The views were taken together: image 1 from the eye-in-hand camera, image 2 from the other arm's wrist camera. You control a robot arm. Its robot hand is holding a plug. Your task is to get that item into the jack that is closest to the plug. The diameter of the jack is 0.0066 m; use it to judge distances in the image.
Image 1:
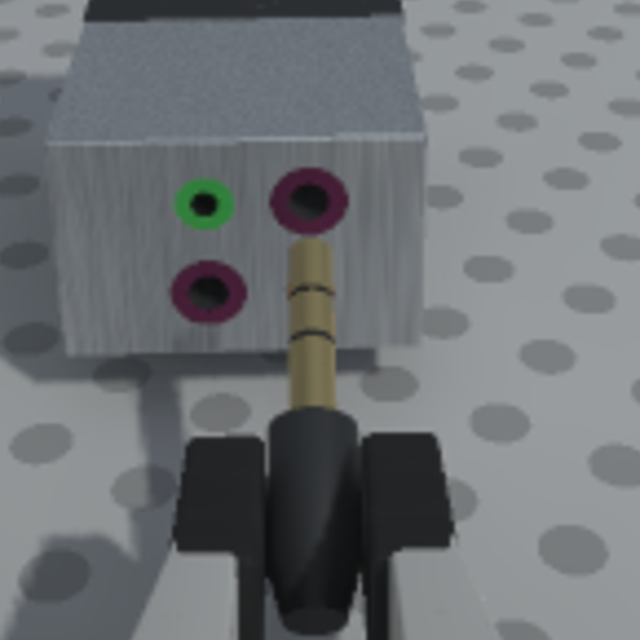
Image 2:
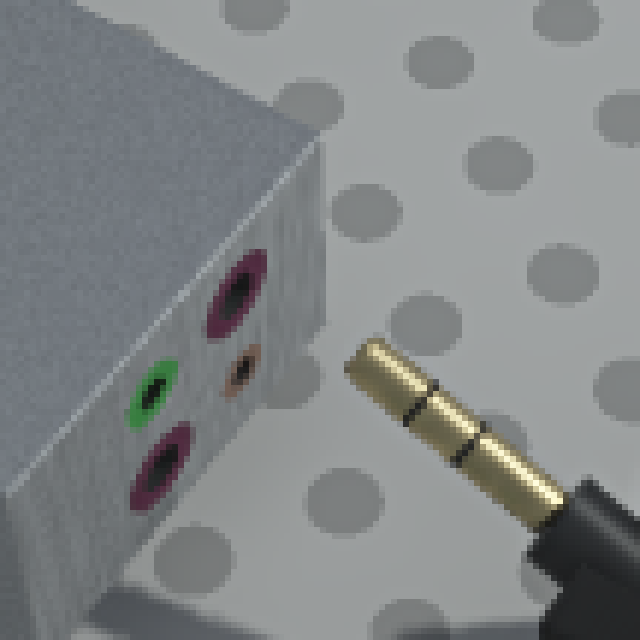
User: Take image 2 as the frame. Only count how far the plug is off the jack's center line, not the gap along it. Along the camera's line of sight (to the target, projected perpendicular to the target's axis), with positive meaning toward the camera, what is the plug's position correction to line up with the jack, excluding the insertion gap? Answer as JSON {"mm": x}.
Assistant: {"mm": -2.3}
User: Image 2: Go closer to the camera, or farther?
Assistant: Farther.
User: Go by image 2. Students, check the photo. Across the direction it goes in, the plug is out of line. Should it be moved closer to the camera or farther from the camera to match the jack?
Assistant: Farther
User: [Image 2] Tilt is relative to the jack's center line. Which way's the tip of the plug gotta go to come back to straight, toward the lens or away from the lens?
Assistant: Away
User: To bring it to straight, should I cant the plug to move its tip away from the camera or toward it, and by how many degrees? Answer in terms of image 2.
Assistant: Tip away from the camera, 17°
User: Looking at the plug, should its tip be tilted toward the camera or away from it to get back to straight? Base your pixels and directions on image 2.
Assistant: away
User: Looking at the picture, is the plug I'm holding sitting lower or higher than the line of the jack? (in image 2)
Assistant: higher
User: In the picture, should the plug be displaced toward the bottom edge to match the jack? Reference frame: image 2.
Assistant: Yes
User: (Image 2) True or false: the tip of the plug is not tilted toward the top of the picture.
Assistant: False
